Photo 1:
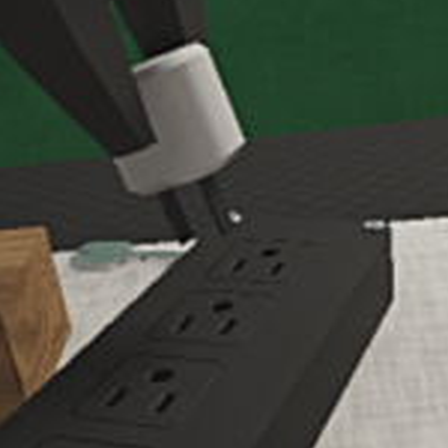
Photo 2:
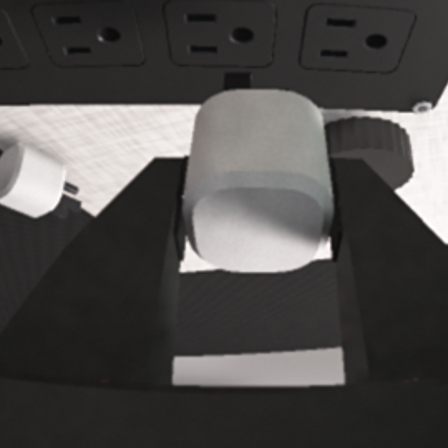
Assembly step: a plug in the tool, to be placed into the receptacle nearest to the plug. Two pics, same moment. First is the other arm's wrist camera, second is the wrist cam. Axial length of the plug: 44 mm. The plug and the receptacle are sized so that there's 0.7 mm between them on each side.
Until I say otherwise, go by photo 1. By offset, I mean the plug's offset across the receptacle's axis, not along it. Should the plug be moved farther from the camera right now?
No
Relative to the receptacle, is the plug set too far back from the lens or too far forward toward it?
Too far back from the lens, 10 mm.
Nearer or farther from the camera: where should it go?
nearer
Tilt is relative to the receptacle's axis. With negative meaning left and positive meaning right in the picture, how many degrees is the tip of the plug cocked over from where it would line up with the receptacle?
15°
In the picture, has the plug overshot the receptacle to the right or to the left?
It has overshot to the right.
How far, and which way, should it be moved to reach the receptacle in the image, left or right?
4 mm left
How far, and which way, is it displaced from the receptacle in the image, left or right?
4 mm right
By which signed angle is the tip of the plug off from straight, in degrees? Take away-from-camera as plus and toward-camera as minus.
-8°
